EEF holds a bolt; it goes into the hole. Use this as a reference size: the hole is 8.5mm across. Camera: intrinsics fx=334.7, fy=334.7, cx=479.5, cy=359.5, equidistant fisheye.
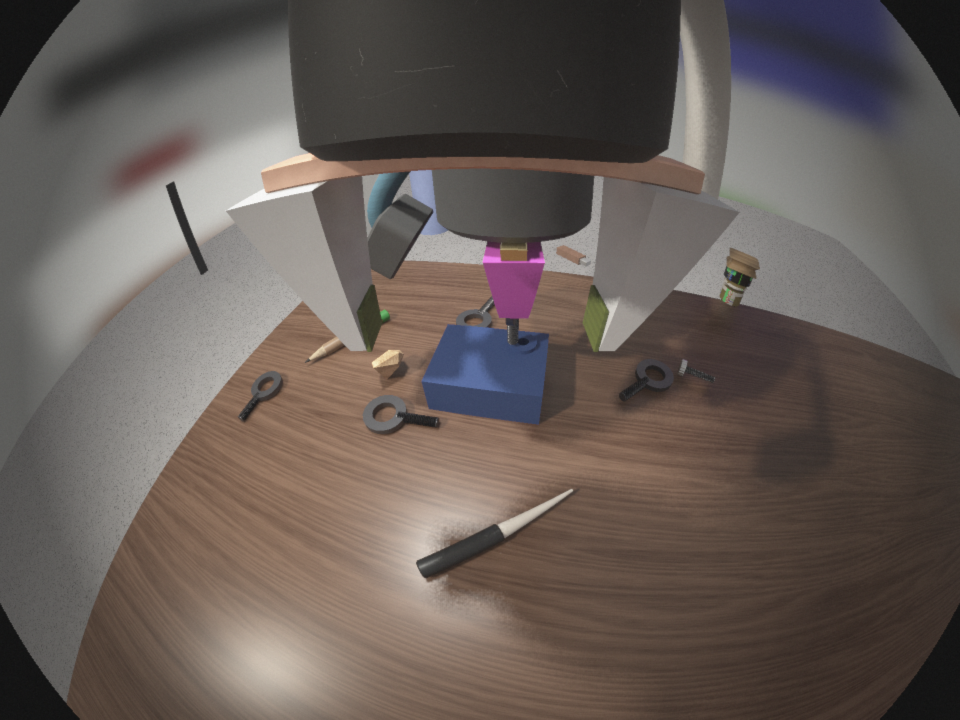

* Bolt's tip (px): (512, 340)
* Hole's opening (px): (523, 341)
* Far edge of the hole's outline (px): (523, 337)
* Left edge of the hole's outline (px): (517, 341)
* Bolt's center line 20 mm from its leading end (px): (513, 321)
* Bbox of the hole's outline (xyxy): [517, 337, 528, 345]
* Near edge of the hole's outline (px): (523, 345)
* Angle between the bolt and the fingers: 14°
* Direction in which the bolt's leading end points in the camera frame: [0.07, 0.58, 0.81]
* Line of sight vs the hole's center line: 50°
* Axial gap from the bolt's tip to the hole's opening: 4.0 mm
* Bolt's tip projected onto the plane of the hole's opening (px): (512, 345)

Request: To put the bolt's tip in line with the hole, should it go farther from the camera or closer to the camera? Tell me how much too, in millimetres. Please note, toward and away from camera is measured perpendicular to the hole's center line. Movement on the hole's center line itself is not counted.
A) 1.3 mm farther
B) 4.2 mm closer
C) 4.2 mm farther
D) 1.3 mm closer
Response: C

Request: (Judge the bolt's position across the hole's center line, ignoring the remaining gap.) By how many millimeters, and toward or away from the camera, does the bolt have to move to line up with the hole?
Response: 4.2 mm away from the camera.

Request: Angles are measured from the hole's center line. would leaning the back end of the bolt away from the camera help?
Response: yes

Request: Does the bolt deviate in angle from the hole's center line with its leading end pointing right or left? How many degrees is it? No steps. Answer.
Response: 0°
